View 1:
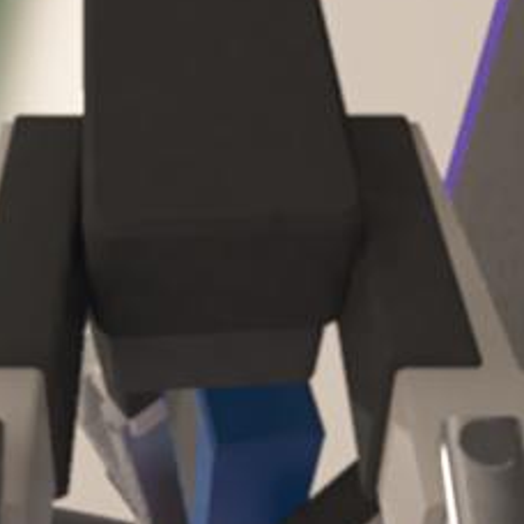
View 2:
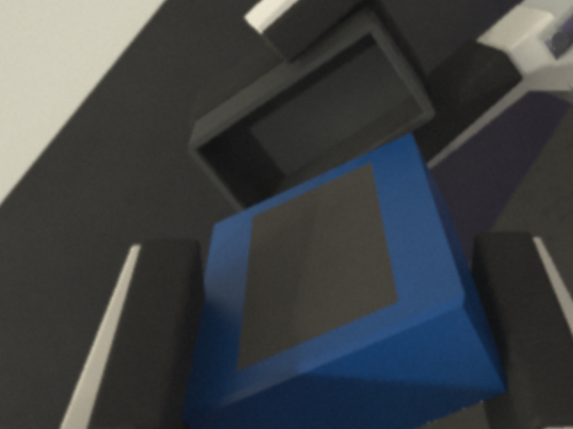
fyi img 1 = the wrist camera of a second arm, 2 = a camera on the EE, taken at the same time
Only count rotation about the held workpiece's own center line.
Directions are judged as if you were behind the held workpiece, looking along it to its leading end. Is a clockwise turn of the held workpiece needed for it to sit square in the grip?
yes
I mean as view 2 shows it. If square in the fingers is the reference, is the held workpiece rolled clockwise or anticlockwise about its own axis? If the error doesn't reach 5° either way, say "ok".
anticlockwise
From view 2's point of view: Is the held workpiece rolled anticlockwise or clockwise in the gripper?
anticlockwise
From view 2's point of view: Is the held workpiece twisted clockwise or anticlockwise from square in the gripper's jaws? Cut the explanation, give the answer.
anticlockwise
